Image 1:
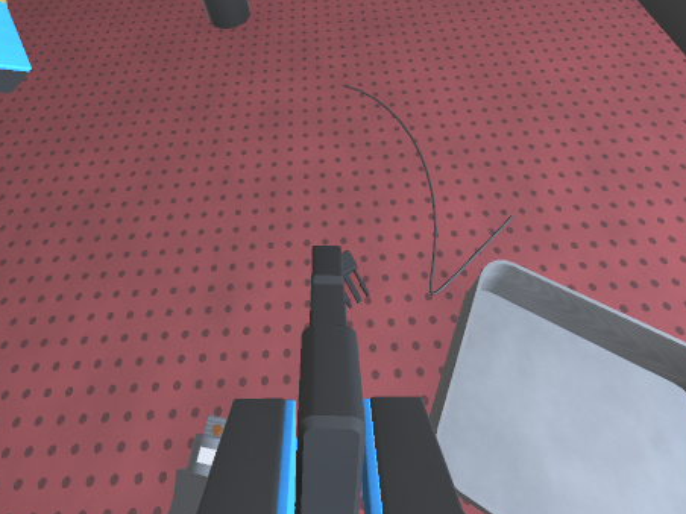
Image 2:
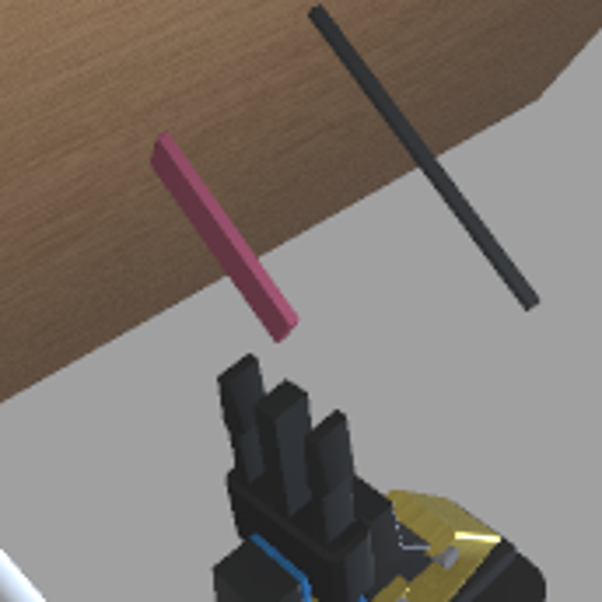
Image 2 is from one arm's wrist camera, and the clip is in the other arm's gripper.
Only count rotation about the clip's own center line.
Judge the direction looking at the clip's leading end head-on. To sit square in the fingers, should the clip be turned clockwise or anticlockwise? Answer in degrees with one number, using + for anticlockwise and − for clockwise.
-3
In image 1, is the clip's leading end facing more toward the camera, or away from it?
away
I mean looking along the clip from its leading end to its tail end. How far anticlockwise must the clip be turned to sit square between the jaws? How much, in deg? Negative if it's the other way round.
-3
